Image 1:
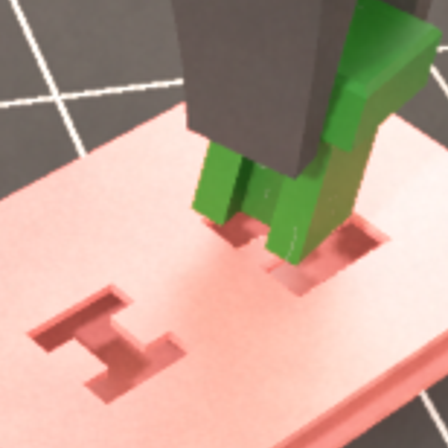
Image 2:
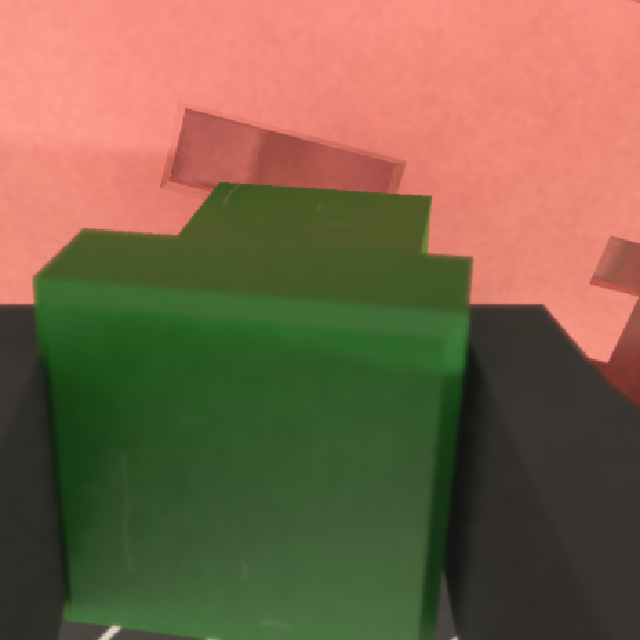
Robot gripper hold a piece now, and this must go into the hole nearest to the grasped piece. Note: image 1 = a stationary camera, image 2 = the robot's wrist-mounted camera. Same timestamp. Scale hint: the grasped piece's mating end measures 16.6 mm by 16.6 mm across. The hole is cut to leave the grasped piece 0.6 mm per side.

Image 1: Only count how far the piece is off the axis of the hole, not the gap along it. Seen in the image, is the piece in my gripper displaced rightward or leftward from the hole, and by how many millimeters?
Leftward, 3.7 mm
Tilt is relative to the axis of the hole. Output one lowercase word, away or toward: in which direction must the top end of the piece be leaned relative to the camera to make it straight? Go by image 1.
toward
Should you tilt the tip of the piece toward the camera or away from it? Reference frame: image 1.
away
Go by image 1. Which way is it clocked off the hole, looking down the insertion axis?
Counterclockwise
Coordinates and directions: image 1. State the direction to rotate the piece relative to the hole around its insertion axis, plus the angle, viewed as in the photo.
clockwise, 14°
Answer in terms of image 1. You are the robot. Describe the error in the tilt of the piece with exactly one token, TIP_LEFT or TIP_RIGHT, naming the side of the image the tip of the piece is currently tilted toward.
TIP_LEFT
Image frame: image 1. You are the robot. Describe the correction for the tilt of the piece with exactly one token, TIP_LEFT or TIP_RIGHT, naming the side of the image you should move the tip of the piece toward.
TIP_RIGHT
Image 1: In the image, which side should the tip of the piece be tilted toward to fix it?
Right
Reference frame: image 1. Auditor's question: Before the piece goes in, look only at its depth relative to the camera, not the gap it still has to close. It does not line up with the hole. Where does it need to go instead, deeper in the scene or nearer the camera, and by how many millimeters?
Deeper in the scene, 3.7 mm
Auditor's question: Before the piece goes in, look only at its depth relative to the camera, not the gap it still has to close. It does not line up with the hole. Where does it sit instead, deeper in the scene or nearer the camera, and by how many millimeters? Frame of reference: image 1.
Nearer the camera, 3.7 mm
